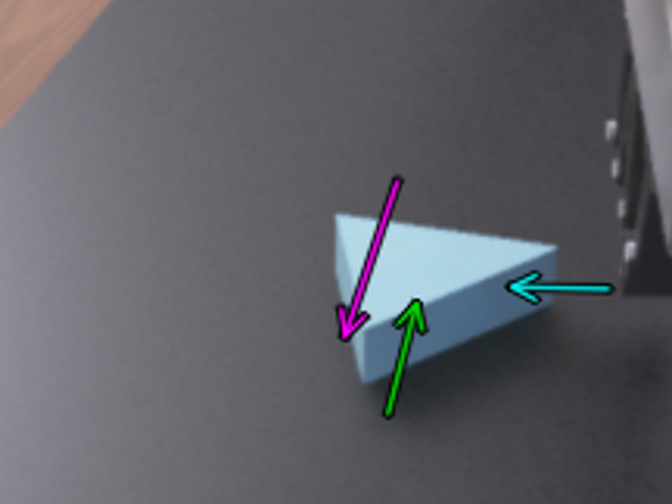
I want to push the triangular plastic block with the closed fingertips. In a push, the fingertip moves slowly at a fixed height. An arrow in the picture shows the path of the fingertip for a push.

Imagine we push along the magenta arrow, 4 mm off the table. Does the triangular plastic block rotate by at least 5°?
Yes.
